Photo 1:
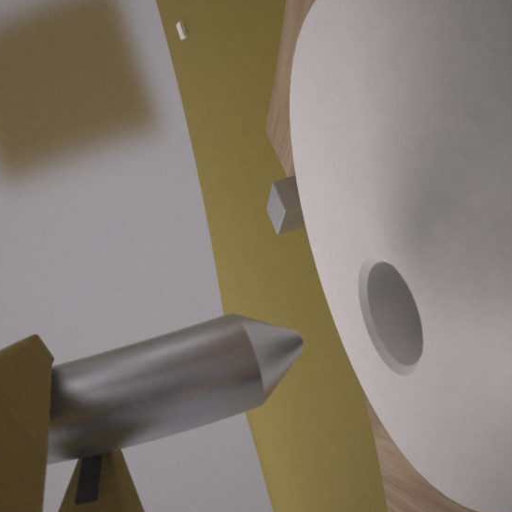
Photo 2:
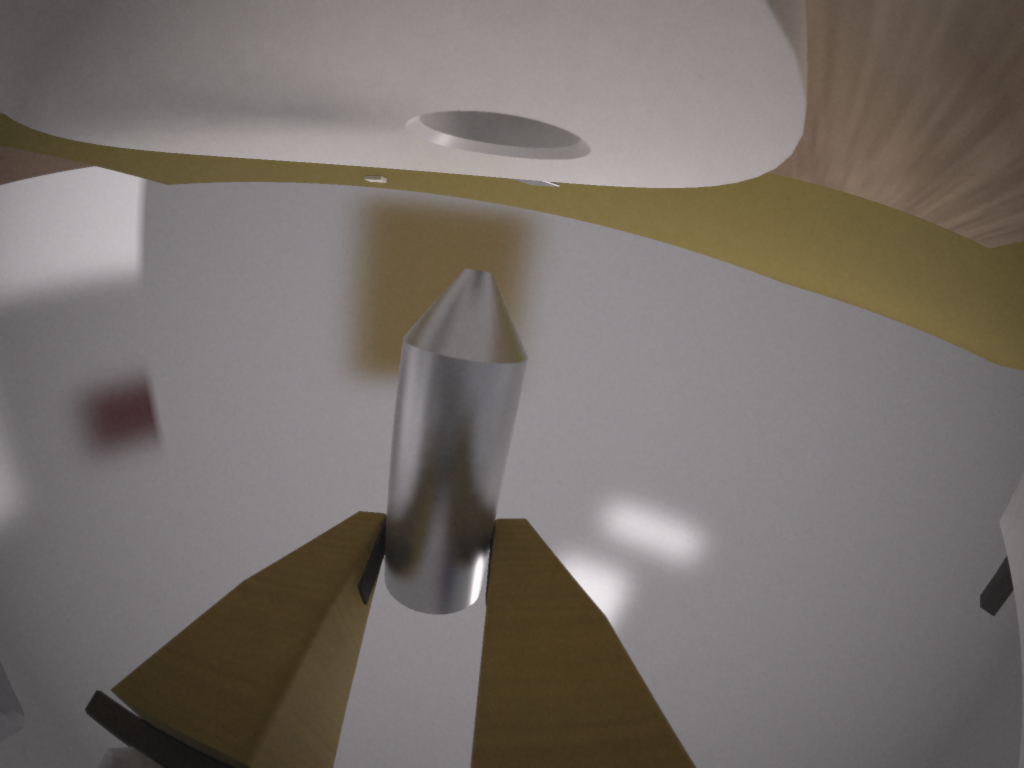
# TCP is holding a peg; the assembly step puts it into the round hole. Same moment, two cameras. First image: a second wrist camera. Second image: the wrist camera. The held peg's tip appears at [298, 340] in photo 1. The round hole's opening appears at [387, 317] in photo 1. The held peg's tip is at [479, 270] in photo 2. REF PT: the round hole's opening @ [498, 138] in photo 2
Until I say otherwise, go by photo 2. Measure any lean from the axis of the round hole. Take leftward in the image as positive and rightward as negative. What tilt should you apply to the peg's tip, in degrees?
2.8°
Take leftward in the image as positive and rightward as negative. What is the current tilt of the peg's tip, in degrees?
-2.8°
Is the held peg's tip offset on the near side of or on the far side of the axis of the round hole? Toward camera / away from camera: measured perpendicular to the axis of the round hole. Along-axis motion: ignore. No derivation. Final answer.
far side
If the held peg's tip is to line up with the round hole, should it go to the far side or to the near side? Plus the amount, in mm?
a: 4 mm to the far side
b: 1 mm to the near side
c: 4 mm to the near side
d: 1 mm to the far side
c
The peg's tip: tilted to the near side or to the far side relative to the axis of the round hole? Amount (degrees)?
far side, 5.2°
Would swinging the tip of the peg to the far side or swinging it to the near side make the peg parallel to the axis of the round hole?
near side
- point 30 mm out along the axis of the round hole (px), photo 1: [283, 356]
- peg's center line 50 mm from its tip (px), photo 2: [442, 504]
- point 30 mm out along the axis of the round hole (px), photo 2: [474, 303]
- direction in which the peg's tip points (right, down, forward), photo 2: [0.18, -0.95, -0.25]
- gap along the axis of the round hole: 24 mm
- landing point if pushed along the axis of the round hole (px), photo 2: [497, 143]
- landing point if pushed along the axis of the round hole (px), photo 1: [380, 309]
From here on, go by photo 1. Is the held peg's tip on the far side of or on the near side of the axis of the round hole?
far side
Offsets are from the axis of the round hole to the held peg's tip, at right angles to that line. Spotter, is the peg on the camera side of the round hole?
No
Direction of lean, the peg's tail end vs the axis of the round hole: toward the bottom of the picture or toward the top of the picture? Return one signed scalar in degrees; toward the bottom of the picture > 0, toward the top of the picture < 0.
1.6
